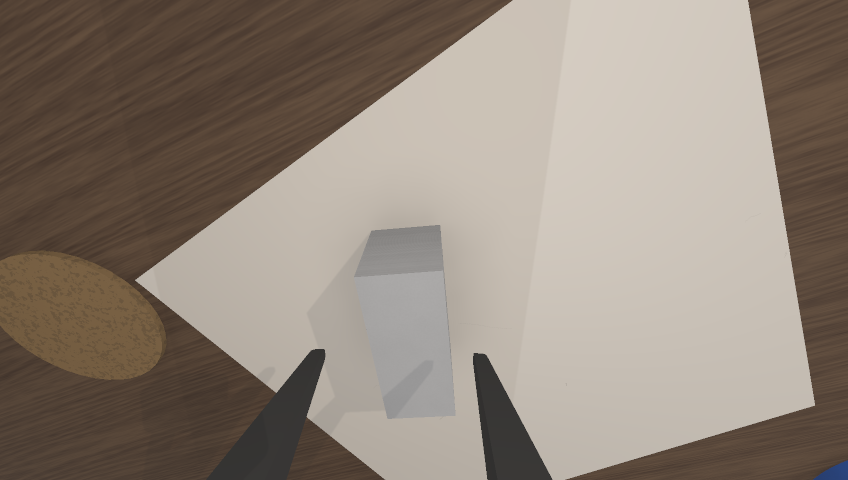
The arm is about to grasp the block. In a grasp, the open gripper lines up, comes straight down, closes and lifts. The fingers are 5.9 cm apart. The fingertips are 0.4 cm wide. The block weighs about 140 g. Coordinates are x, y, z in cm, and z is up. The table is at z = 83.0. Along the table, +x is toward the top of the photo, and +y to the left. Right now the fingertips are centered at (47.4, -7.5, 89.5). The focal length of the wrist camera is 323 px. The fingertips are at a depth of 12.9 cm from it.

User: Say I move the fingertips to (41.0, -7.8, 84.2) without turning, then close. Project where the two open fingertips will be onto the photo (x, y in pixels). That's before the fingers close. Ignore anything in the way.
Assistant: (369, 362) and (462, 364)

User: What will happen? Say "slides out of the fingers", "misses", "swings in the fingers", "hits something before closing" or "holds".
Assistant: holds
